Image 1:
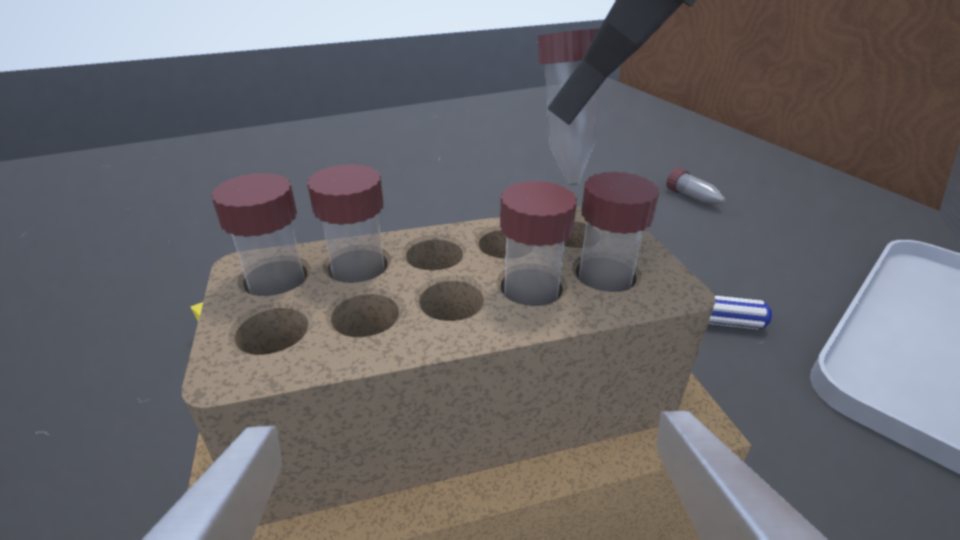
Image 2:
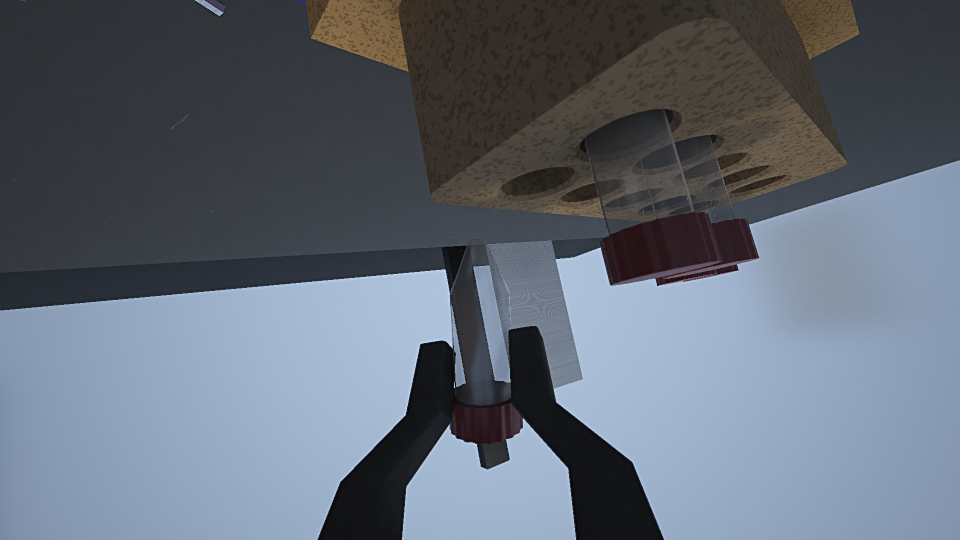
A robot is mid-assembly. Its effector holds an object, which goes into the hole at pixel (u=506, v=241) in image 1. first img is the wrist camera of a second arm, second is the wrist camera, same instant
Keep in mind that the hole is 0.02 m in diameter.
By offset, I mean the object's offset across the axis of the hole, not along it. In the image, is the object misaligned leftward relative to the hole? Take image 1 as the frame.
No
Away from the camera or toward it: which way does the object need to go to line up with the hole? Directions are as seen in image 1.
toward
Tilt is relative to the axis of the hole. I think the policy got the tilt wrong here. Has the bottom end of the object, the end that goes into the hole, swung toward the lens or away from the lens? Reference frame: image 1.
toward
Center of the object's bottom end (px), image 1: (573, 184)
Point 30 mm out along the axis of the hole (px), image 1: (509, 163)
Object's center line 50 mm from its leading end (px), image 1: (568, 47)
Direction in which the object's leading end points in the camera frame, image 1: [0.10, 0.93, 0.36]
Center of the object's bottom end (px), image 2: (476, 239)
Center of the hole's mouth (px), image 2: (592, 194)
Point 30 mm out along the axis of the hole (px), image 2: (616, 288)
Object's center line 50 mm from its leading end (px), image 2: (485, 409)
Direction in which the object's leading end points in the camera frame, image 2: [-0.05, -1.00, -0.05]
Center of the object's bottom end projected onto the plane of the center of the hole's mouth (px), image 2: (471, 209)
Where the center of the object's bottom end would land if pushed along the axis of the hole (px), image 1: (571, 204)
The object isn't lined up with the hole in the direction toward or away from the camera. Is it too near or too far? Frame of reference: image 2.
Too near
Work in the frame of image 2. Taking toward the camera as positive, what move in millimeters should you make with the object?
-14 mm
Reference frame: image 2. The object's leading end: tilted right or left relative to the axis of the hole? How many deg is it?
Right, 10°
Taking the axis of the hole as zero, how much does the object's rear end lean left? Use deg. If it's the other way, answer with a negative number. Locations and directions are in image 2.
10
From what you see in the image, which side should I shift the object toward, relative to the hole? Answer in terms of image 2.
The right
